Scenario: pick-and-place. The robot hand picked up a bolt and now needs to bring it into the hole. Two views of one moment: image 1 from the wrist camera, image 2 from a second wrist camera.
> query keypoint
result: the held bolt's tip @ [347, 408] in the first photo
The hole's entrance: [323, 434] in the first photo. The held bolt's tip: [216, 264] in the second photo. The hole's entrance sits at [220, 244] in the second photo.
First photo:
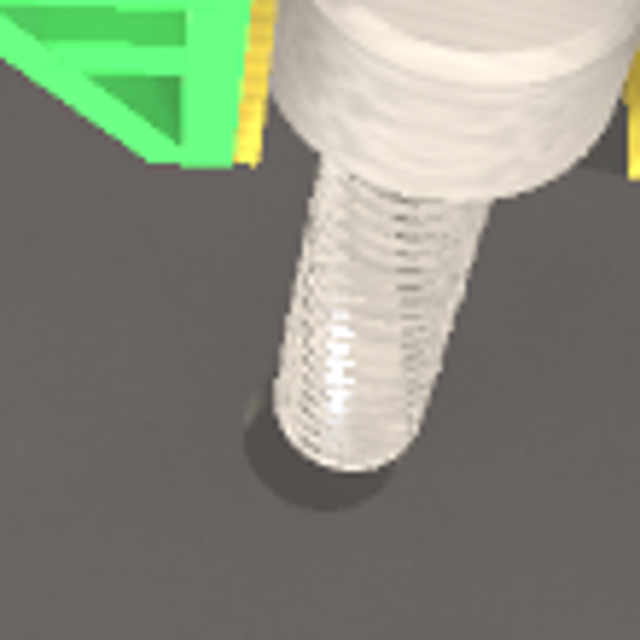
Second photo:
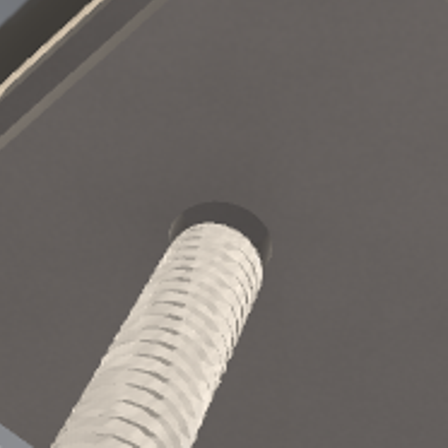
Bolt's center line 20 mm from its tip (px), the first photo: [393, 228]
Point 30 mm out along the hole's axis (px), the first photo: [370, 237]
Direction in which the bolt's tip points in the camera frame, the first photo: [-0.12, 0.33, 0.94]
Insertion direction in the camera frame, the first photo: [-0.08, 0.17, 0.98]
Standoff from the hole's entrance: 4 mm
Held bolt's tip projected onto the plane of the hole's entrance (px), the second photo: [224, 235]
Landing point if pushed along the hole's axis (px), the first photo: [341, 430]

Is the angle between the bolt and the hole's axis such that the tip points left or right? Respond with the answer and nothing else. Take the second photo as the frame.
Right

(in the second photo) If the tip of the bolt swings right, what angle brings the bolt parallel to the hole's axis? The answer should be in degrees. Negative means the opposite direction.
-8

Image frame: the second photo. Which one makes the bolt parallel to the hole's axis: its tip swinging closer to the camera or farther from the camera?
Closer

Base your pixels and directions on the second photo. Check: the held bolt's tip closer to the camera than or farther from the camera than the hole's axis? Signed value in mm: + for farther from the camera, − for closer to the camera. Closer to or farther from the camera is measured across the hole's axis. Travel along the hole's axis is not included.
-1

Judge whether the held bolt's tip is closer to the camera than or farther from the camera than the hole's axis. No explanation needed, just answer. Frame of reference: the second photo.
Closer

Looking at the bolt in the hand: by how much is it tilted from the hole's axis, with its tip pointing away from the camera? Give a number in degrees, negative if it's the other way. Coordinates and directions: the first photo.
-10
